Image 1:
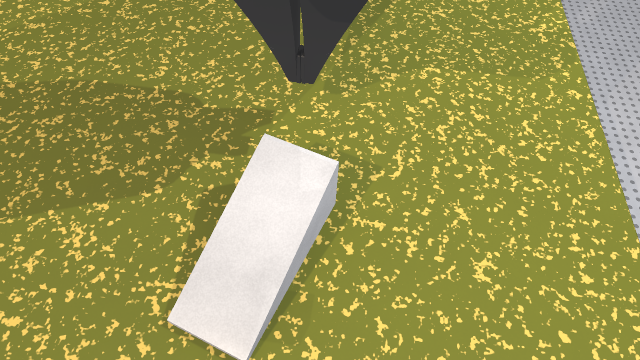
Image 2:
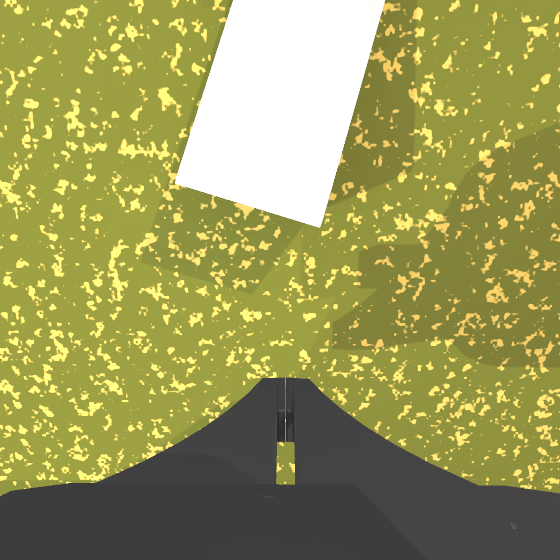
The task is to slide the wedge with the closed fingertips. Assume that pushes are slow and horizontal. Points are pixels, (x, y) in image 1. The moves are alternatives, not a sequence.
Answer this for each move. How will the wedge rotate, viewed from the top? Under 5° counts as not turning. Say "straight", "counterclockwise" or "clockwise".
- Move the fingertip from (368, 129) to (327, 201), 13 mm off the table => clockwise
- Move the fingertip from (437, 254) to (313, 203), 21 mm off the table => counterclockwise
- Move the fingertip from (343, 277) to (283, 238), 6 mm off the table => straight
